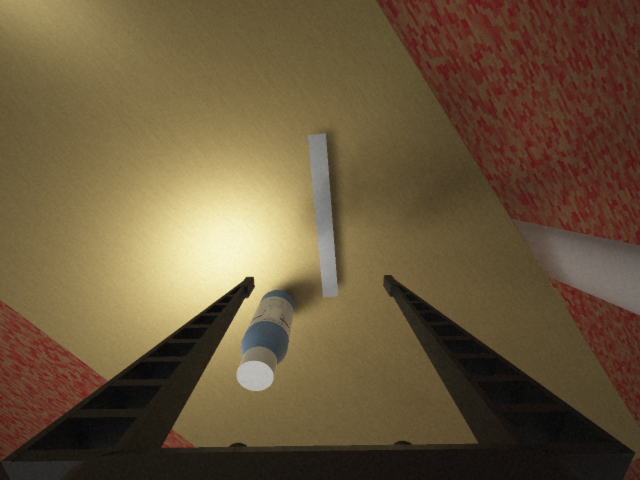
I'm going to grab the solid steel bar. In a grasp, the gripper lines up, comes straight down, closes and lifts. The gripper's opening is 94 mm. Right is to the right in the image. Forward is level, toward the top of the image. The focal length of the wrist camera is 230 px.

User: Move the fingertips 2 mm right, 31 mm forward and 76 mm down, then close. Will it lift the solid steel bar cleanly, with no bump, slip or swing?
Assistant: Yes

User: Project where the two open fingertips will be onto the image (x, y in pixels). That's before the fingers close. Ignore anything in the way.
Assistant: (274, 221) and (367, 220)
